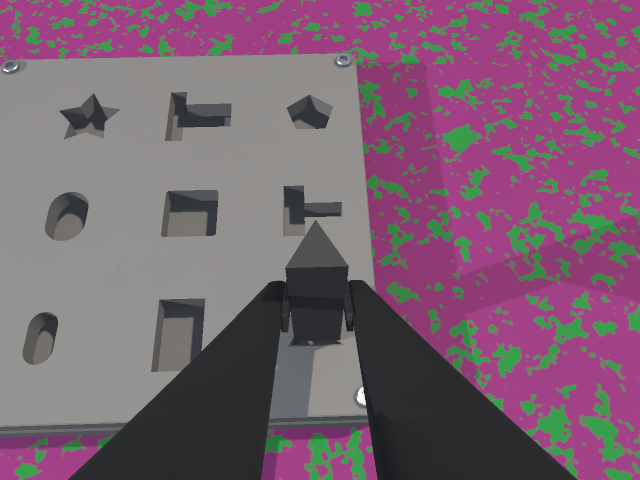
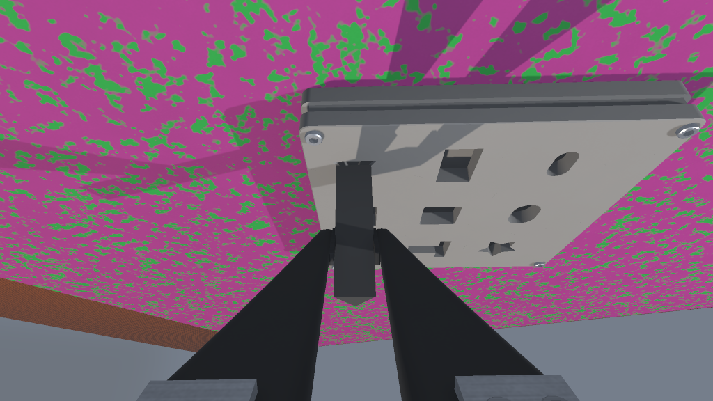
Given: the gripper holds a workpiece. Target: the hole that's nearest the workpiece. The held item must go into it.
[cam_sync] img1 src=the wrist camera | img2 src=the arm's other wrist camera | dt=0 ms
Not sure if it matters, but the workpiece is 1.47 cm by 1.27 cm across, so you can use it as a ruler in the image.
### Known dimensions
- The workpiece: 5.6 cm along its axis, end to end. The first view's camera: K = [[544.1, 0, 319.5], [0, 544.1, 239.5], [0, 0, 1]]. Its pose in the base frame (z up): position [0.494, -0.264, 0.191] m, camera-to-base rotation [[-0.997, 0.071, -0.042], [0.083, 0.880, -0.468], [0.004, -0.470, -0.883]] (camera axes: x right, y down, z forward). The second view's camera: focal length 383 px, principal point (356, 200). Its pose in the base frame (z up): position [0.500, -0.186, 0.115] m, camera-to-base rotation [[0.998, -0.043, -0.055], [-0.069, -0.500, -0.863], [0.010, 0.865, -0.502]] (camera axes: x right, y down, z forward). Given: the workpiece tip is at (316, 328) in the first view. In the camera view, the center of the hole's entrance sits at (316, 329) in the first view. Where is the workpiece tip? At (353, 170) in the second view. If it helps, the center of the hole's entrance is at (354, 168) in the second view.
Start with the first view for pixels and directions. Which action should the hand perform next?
It's lined up and straight, so slide it straight in.
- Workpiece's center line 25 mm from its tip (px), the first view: (316, 299)
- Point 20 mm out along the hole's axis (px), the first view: (316, 307)
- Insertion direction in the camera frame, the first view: [0.00, 0.47, 0.88]
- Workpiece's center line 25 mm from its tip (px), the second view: (354, 222)
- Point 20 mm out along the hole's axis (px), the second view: (354, 209)
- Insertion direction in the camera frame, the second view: [-0.01, -0.86, 0.50]
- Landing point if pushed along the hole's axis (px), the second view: (353, 168)
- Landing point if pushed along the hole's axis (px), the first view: (316, 329)

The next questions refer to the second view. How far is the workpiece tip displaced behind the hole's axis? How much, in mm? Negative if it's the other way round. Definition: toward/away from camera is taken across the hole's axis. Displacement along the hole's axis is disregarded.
0.2
